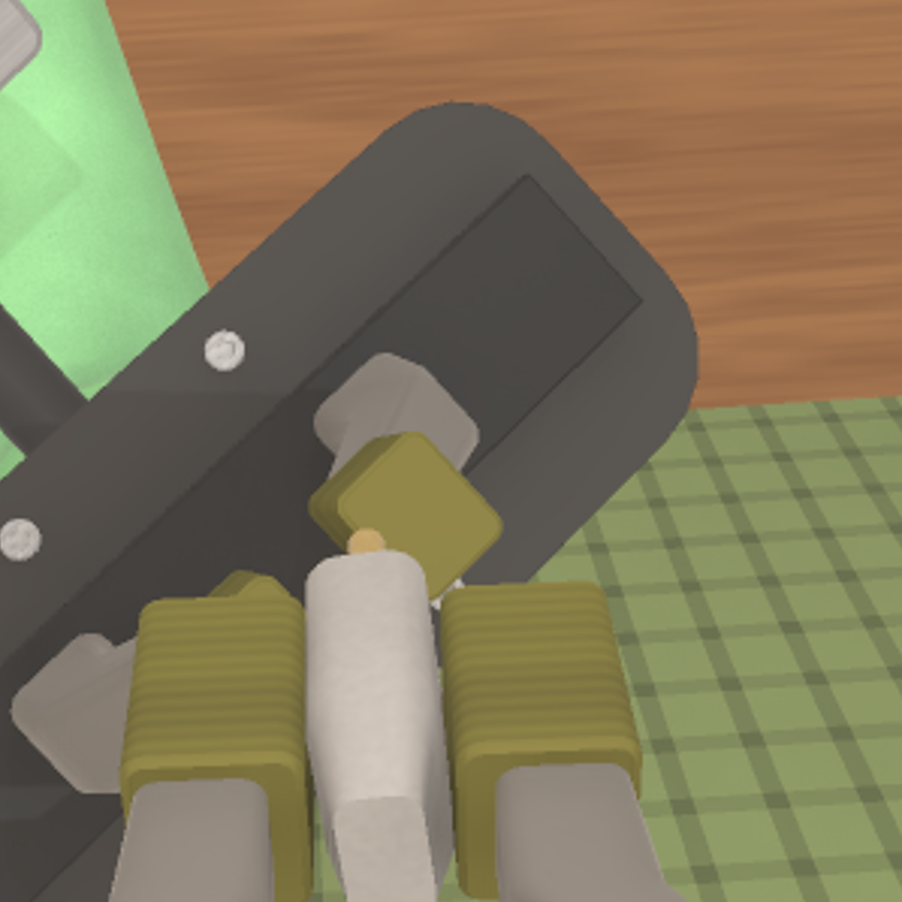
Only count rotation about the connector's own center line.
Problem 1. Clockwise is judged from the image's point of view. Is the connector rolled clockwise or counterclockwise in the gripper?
counterclockwise
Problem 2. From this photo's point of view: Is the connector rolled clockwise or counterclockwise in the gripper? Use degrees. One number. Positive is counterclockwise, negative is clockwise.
5
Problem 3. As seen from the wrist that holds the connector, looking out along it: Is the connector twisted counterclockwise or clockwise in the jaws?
counterclockwise
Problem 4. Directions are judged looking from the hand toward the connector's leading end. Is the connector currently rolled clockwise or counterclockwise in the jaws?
counterclockwise
